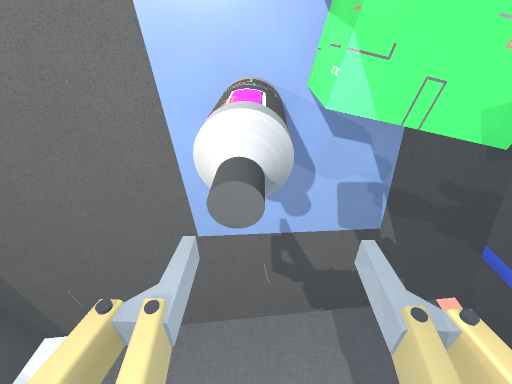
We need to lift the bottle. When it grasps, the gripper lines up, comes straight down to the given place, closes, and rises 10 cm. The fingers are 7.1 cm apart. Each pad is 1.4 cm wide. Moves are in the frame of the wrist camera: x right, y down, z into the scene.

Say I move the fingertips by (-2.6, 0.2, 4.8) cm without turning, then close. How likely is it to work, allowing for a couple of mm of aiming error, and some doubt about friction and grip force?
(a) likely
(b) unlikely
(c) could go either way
b

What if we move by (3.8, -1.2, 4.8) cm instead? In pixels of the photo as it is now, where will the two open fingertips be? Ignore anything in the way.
(274, 213) and (387, 215)

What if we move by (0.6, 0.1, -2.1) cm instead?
(200, 262) and (397, 267)

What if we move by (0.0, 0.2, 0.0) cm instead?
(197, 252) and (357, 256)

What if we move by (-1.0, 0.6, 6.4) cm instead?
(204, 235) and (306, 238)
